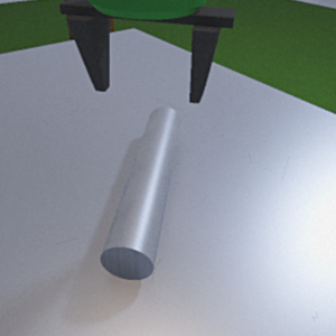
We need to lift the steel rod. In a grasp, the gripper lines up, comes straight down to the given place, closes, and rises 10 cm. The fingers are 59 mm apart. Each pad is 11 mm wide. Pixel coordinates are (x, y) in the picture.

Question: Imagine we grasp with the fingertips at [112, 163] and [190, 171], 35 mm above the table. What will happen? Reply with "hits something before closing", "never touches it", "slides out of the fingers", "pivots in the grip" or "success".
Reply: never touches it
